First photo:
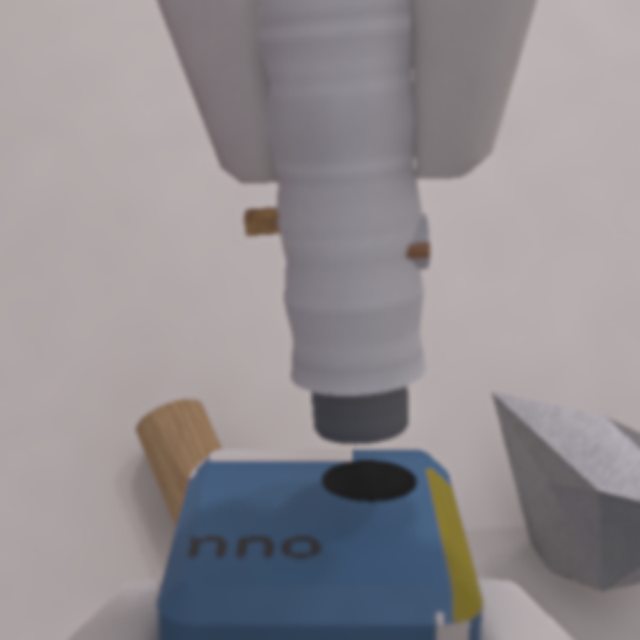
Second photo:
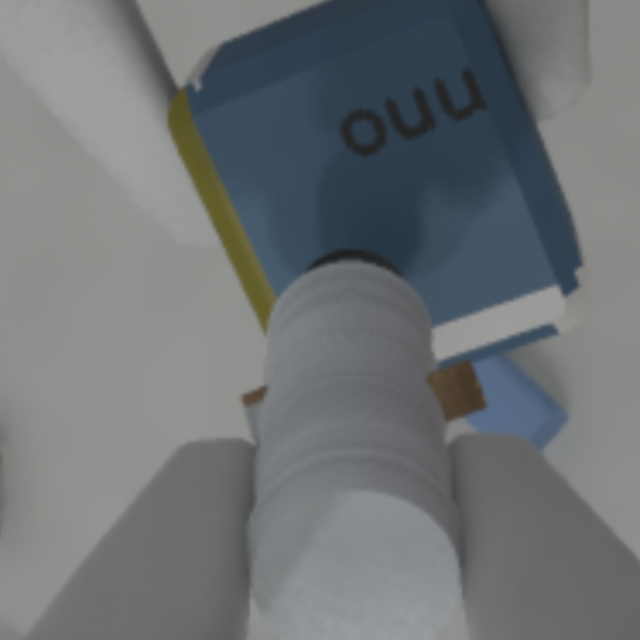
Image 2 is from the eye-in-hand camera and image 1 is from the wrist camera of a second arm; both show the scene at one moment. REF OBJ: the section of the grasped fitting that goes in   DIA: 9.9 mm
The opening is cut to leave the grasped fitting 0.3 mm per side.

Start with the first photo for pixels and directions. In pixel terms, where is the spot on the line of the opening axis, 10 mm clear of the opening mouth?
[371, 392]

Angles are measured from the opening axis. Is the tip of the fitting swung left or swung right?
It's swung right.

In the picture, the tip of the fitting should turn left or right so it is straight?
left

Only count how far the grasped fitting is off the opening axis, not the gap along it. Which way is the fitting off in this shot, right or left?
It's off to the left.

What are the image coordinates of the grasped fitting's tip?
[361, 427]

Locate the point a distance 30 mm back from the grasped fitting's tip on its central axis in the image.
[342, 112]

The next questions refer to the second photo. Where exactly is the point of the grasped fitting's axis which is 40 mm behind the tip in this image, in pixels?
[355, 575]

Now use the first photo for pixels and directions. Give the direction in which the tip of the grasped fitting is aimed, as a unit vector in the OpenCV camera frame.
[0.07, 0.90, 0.43]

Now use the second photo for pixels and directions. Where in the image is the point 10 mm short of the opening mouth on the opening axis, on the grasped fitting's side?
[344, 349]

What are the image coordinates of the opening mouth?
[352, 302]

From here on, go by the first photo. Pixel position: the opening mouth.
[369, 480]

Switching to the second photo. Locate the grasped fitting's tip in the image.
[348, 309]

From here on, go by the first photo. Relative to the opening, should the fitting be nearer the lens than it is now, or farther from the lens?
Farther

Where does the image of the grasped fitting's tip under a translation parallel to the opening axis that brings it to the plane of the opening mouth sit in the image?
[360, 488]

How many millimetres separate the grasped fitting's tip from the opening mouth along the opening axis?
7 mm

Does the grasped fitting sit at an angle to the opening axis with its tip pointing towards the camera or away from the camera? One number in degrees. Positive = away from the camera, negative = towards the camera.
-1

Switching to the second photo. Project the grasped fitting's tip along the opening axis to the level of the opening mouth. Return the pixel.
[354, 278]
